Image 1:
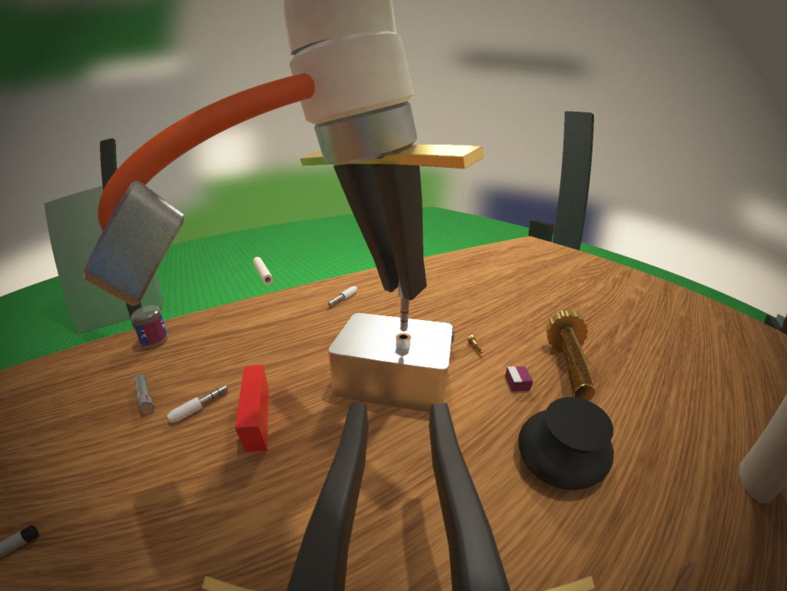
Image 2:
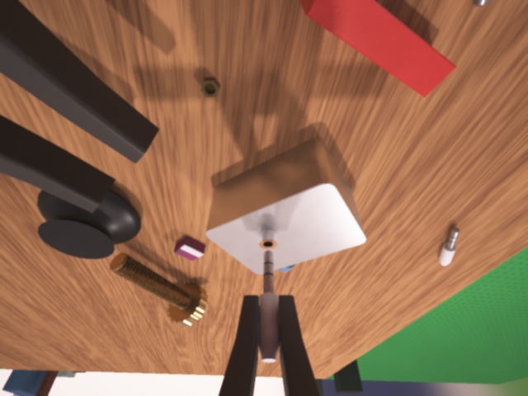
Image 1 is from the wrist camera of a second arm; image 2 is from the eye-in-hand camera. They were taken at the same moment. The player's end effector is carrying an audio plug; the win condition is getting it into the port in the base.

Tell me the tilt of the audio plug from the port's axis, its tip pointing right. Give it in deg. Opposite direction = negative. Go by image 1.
0
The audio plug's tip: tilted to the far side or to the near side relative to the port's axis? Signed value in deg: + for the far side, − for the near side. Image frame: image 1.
0
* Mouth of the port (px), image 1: [403, 336]
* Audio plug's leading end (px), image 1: [403, 330]
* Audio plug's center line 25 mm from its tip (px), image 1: [405, 301]
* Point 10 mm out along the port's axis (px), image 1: [403, 326]
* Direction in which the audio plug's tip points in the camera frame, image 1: [-0.02, 0.91, 0.41]
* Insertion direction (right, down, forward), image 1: [-0.02, 0.91, 0.41]
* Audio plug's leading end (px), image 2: [268, 252]
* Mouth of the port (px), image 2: [268, 244]
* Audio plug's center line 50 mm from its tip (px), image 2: [268, 333]
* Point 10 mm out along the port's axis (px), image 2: [268, 257]
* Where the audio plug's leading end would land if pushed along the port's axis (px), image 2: [268, 244]
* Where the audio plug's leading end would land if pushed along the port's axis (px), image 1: [403, 336]
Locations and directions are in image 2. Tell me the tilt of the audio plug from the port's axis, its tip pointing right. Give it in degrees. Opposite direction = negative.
0
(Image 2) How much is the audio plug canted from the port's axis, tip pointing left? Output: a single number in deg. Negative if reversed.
0
